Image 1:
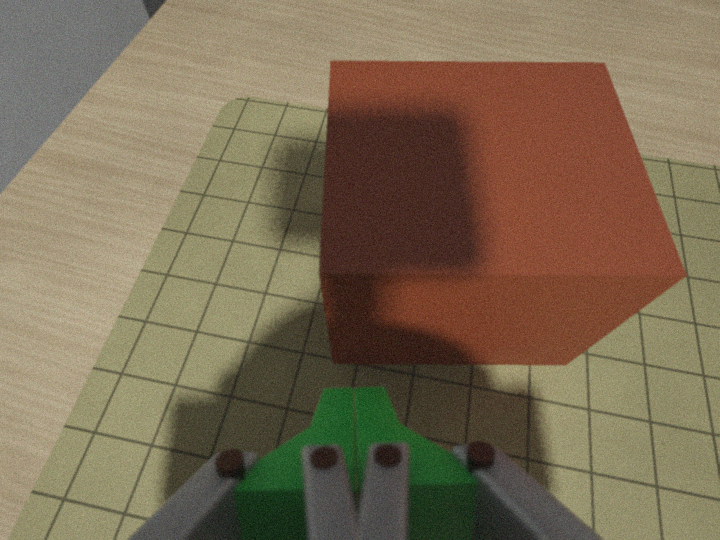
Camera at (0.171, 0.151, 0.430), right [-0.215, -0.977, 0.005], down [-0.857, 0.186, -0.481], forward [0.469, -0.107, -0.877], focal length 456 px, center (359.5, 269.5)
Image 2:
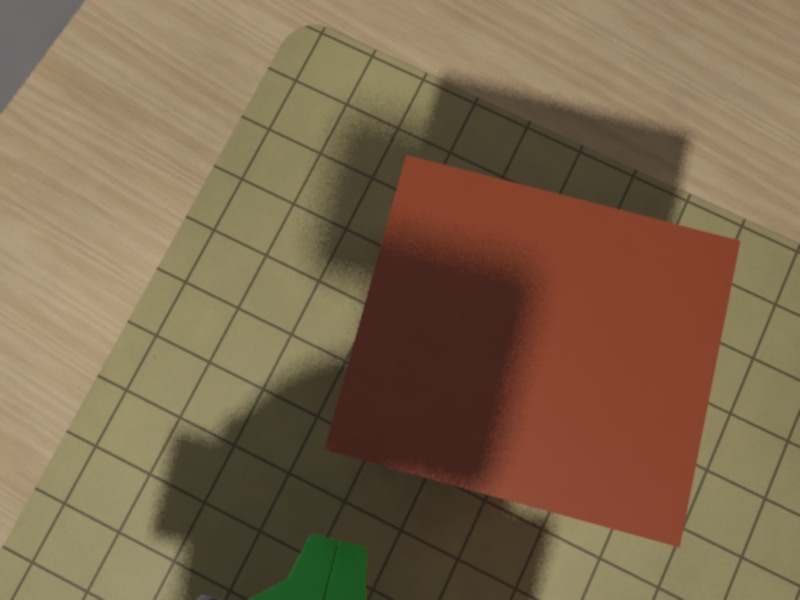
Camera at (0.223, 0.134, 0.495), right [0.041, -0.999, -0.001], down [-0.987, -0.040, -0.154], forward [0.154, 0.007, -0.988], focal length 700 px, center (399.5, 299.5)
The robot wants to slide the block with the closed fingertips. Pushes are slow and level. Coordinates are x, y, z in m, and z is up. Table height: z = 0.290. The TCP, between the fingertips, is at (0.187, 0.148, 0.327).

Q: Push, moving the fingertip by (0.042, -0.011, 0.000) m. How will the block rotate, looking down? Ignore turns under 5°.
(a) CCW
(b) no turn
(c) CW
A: c

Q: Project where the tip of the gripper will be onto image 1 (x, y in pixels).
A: (363, 257)

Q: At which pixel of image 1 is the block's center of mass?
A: (457, 225)

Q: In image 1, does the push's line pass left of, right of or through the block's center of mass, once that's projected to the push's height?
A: Left of it
